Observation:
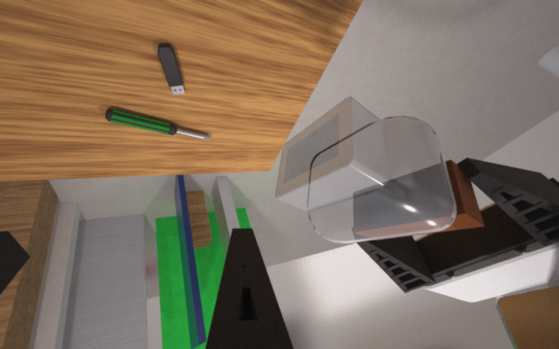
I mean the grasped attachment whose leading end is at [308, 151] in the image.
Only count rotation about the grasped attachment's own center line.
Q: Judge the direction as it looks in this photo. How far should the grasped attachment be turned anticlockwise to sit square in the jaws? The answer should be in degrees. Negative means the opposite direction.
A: 19
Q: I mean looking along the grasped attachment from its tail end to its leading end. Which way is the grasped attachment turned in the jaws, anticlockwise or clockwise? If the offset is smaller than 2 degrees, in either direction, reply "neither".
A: anticlockwise
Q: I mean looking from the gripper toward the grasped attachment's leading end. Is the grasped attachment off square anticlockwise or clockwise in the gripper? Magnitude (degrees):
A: 19 degrees anticlockwise
